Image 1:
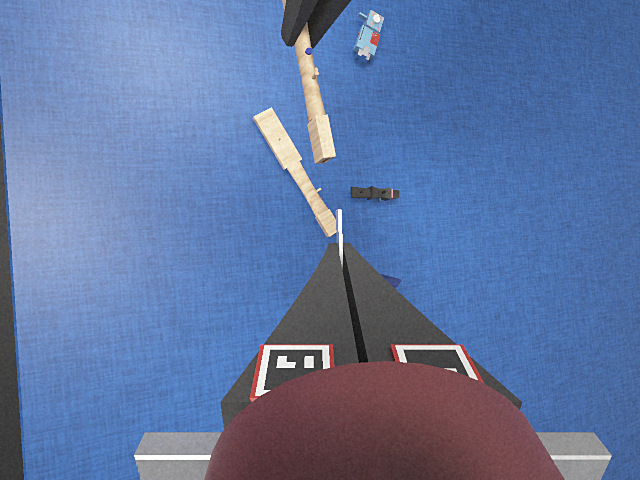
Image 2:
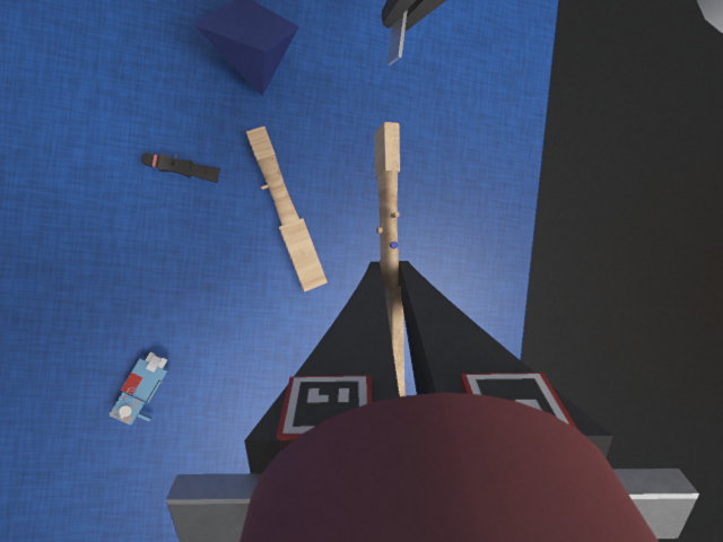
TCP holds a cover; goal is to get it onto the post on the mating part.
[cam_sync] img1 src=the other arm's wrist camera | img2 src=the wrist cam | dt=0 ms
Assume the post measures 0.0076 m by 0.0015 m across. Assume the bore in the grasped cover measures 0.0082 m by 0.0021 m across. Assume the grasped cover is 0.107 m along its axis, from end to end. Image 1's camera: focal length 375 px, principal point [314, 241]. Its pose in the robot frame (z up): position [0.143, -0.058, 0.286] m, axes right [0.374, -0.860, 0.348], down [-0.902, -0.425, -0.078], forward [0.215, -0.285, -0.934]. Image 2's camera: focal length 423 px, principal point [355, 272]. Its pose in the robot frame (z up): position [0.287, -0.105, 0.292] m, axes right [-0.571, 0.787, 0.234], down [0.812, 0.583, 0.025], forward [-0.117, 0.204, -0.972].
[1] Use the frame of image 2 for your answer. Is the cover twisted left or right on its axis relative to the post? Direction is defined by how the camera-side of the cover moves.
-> left
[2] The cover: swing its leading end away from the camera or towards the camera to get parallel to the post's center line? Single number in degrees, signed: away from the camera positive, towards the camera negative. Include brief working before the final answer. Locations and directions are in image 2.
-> If it were straight, the cover would be seen about 66° from end-on
It's seen about 71° from end-on
Its tail end leans 71 - 66 = 5° away from the camera, so its leading end points towards the camera
Answer: +5
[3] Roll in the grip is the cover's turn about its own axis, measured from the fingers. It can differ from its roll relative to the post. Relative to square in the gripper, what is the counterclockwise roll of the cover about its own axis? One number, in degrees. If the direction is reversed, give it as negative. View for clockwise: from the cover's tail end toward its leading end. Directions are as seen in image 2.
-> -17
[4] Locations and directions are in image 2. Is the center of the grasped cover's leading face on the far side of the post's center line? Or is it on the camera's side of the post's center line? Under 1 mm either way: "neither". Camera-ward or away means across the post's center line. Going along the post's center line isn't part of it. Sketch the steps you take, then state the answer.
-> Image 2: leading end at [386, 127], post at [394, 61]
Image 1: leading end at [325, 160], post at [338, 209]
Let g be the gap along the axis, d the offset away from image 2's camera, and s the offset to the right in image 2
s ≈ 0.3 mm
In image 2 it looks 23.4 mm out along the axis: 0.85 g + 0.53 d = 23.4
In image 1 it looks 22.3 mm out along the axis: 1.0 g - 0.05 d + 0.04 s = 22.3
Solving: g = 22.7 mm, d = 7.8 mm
Answer: far side
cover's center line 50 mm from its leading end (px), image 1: [303, 50]
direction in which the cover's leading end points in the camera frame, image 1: [0.20, 0.98, 0.03]
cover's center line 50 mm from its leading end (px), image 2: [388, 254]
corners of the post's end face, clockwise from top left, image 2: [386, 64], [398, 55], [401, 57], [389, 66]
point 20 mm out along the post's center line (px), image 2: [387, 111]
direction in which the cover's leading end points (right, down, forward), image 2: [-0.02, -1.00, 0.01]
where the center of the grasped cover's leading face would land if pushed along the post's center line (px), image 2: [393, 72]
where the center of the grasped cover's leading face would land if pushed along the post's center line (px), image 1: [327, 210]
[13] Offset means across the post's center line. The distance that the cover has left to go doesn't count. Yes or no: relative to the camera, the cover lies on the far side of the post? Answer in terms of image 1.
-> Yes
